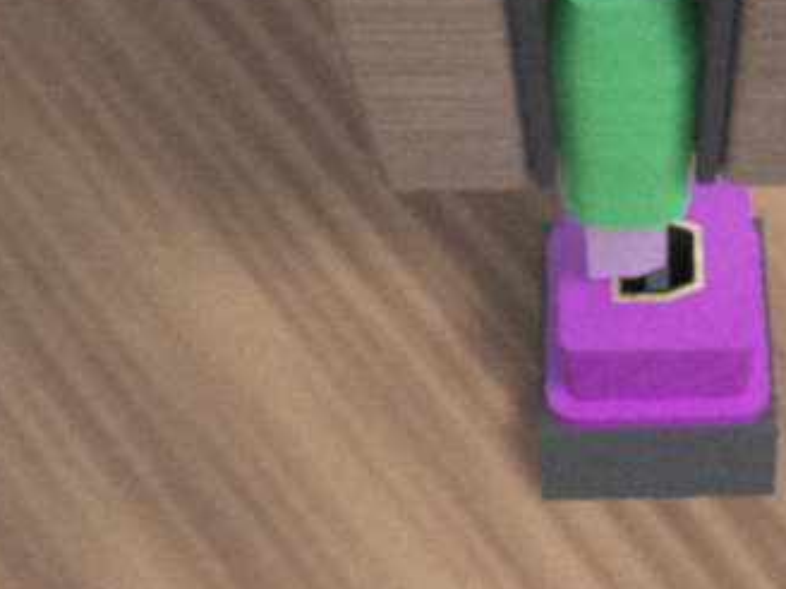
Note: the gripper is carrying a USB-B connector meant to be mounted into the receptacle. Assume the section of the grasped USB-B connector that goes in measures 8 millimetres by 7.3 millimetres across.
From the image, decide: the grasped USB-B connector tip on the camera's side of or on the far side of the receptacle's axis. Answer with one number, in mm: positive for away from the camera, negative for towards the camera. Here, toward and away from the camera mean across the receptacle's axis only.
-0.3

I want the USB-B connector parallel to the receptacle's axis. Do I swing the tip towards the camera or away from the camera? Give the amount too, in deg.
0°

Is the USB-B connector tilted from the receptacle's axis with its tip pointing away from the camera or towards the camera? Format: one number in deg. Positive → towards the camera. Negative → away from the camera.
0

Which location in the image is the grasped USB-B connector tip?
(626, 241)

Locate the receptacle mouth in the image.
(656, 257)

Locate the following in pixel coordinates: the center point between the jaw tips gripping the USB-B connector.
(625, 118)

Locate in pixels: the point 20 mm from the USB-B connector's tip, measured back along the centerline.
(625, 129)

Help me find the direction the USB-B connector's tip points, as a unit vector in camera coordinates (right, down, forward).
[-0.01, 0.46, 0.89]

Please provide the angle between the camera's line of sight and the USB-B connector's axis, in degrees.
28

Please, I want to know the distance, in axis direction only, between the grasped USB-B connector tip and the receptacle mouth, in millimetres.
3.9

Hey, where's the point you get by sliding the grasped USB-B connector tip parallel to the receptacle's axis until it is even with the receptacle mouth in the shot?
(627, 259)
